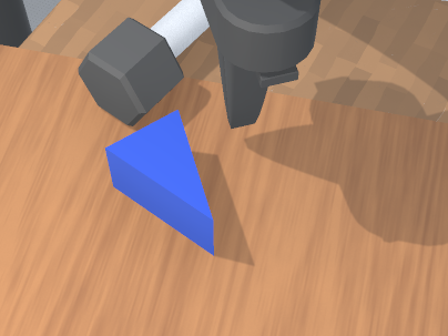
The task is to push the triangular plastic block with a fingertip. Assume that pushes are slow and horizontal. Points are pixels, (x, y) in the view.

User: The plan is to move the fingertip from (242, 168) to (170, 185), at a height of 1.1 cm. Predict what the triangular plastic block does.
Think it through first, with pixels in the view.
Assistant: In the view, it goes mostly left.
The center of mass is at (166, 177). Projected to the push's height, it's at (167, 185).
The push's line passes through the center of mass.
Pushing left, through the center of mass, slides it with almost no turn.
Answer: It slides along with almost no turn.
